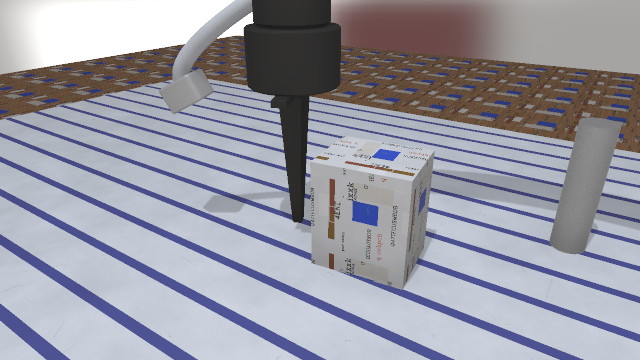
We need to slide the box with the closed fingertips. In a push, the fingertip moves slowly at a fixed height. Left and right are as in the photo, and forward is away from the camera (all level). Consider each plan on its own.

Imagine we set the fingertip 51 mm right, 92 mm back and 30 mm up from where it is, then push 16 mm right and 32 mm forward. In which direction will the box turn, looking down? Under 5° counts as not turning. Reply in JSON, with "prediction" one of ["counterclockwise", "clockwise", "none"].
{"prediction": "counterclockwise"}

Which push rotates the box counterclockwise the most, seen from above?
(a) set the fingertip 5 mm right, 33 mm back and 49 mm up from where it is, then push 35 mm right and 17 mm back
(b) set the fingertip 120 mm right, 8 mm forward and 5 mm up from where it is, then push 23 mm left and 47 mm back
(a)

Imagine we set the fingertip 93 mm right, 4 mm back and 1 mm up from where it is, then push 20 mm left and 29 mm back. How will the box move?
It slides along with almost no turn.

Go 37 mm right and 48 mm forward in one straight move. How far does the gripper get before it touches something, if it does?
All the way

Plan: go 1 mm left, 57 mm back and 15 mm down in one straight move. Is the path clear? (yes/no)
no

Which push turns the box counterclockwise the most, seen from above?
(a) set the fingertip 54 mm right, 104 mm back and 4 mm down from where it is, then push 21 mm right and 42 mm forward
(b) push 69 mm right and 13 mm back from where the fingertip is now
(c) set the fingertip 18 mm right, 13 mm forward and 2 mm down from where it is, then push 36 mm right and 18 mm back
(a)

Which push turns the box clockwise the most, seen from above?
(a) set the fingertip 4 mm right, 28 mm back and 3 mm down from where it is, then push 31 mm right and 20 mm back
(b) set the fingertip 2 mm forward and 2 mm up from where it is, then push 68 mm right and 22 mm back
(b)
